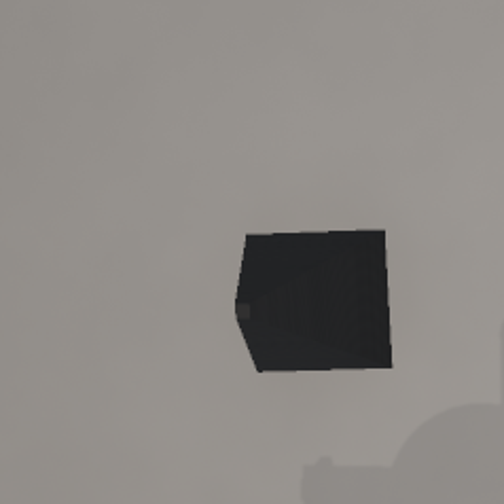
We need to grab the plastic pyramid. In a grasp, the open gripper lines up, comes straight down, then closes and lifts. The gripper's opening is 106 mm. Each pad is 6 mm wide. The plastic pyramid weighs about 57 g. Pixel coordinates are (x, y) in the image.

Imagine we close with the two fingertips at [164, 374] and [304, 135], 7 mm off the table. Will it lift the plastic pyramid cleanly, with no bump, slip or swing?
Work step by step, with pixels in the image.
Way in: clear.
The fingers overlap it by 3 mm from their tips.
They meet a corner or a slope.
That's too steep for friction to hold.
Answer: No
